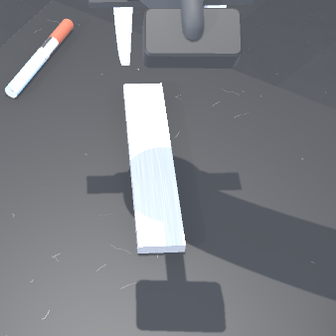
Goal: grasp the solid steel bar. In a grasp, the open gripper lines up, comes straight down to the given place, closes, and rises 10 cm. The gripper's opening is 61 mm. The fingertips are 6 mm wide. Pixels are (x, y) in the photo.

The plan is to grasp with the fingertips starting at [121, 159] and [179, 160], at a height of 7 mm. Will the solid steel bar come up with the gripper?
Yes
